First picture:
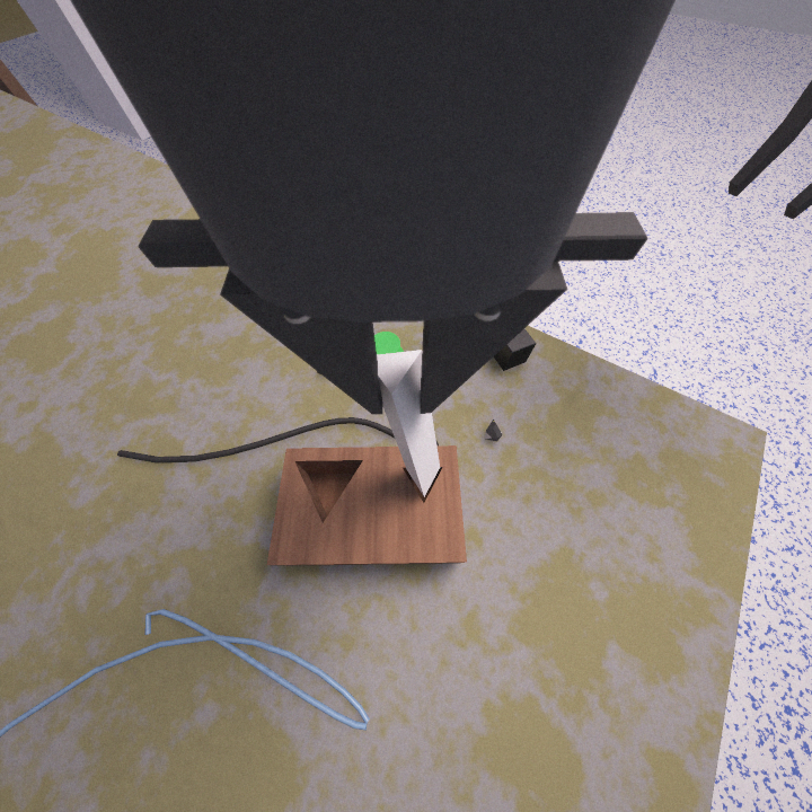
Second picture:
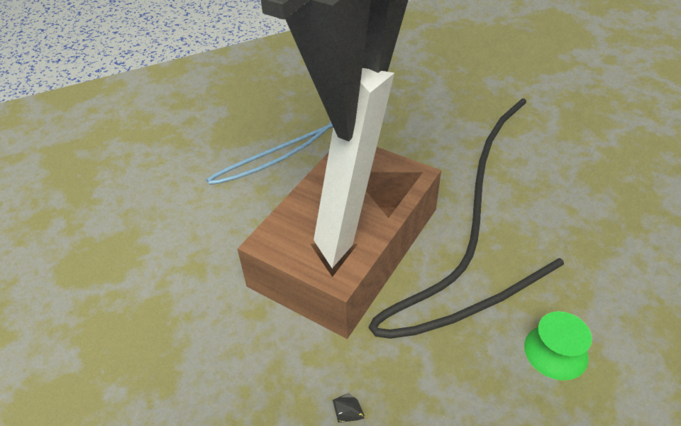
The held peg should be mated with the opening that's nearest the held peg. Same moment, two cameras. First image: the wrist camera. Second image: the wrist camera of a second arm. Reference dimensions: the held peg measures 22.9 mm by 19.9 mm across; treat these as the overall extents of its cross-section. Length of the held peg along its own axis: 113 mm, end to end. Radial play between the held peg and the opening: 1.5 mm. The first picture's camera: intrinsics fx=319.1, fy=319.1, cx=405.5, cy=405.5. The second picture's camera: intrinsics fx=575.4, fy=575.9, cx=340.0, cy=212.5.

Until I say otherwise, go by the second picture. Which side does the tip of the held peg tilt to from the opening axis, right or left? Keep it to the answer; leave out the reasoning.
Left
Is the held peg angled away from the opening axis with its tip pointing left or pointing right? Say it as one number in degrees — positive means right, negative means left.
-10
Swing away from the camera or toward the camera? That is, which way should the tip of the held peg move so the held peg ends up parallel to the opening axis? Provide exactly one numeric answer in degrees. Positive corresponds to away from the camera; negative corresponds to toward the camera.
3
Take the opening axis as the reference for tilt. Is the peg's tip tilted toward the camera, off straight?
Yes.
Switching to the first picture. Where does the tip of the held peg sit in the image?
[423, 477]
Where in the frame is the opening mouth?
[422, 478]
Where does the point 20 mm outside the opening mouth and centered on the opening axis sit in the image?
[424, 470]
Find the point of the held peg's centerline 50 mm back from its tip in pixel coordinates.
[413, 442]
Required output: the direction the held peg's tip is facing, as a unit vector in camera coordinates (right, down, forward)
[0.15, 0.56, 0.82]
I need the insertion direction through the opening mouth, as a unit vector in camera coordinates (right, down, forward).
[0.01, 0.46, 0.89]
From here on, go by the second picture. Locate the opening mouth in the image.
[333, 254]
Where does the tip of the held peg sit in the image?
[332, 250]
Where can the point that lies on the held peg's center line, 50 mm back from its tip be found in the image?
[346, 185]
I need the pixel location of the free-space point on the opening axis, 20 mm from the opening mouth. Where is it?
[332, 231]
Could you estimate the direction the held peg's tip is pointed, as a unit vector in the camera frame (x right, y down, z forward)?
[-0.15, 0.72, 0.68]
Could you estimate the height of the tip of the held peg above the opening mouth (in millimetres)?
3.7 mm
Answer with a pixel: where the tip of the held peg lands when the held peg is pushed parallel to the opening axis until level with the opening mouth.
[333, 254]
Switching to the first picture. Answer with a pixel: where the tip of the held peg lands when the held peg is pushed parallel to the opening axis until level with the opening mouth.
[423, 478]
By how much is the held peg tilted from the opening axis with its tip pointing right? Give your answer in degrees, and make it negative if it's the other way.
8
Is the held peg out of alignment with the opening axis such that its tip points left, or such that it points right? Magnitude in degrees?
Right, 8 deg
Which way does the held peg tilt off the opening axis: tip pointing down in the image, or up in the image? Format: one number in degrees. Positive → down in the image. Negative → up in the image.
7
